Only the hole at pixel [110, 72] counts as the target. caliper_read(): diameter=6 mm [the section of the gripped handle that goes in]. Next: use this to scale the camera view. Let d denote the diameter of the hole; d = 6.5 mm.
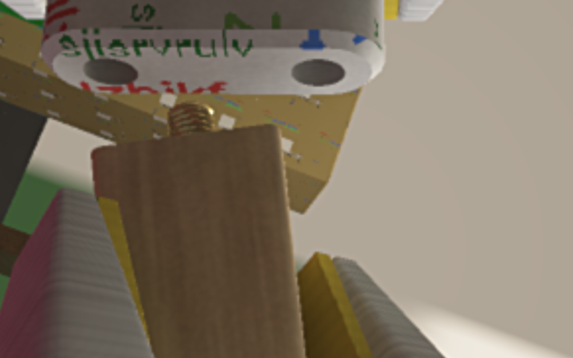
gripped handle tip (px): [190, 114]
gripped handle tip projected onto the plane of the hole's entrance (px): [190, 100]
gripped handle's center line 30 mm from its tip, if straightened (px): [175, 349]

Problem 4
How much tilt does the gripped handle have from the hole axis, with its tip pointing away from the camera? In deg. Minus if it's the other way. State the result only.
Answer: 13

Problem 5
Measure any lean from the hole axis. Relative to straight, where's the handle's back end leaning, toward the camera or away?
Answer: It's leaning toward the camera.

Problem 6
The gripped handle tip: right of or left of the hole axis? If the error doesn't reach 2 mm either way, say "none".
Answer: right

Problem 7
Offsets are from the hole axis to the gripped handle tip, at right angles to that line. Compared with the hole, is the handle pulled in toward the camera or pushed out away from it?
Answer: Pushed out

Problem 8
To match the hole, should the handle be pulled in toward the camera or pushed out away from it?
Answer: Pulled in

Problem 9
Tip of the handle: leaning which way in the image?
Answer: Left

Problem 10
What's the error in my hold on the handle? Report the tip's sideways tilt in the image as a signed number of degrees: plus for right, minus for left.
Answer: -7°
